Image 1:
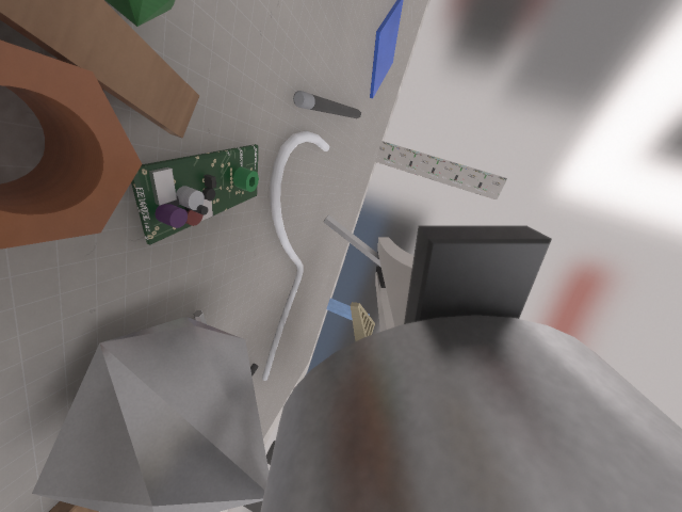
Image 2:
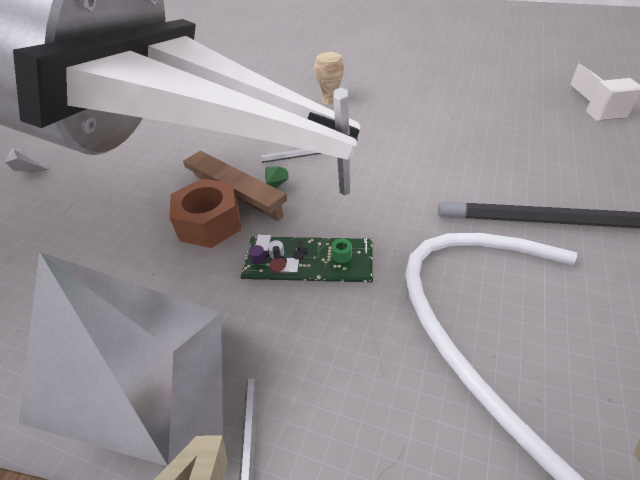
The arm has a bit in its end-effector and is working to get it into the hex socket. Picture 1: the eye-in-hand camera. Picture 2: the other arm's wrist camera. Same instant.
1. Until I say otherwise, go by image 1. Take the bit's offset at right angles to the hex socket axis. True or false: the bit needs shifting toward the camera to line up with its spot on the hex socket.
True
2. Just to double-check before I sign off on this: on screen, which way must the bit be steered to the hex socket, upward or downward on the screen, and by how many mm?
Upward, 4.3 mm
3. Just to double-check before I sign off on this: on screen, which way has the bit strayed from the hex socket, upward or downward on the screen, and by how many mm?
Downward, 4.3 mm
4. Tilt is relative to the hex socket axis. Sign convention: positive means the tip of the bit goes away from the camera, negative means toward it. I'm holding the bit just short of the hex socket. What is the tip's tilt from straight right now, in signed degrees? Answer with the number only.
-9
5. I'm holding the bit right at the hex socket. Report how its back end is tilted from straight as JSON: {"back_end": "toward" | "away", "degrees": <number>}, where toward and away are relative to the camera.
{"back_end": "away", "degrees": 9}
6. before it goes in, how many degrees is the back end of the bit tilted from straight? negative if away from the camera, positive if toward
-9°
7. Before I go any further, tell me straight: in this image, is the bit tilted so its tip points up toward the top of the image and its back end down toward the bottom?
Yes
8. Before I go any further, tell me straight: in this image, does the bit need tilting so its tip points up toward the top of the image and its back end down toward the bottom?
No
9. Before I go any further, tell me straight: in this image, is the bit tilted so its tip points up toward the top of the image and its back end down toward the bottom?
Yes
